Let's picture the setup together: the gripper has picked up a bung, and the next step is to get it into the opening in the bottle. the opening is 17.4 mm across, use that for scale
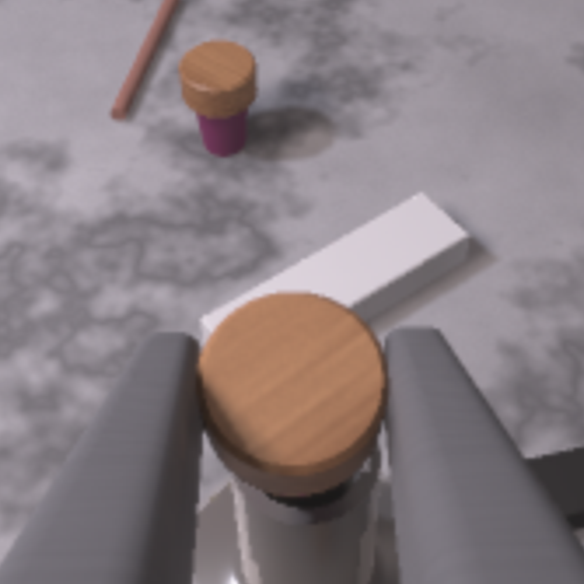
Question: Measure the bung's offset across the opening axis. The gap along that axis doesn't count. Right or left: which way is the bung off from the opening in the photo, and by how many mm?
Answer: Left, 1.7 mm
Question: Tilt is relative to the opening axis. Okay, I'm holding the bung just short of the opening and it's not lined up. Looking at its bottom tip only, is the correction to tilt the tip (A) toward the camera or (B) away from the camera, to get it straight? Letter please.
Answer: A
